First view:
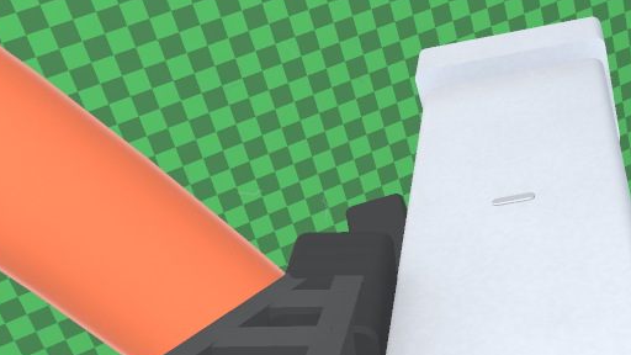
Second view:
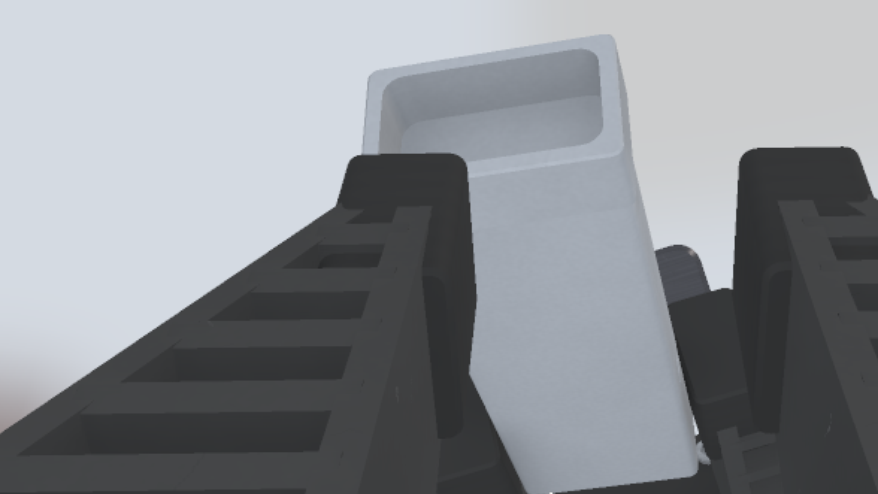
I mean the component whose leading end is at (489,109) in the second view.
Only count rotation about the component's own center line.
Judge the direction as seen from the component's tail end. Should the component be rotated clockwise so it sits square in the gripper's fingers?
Yes
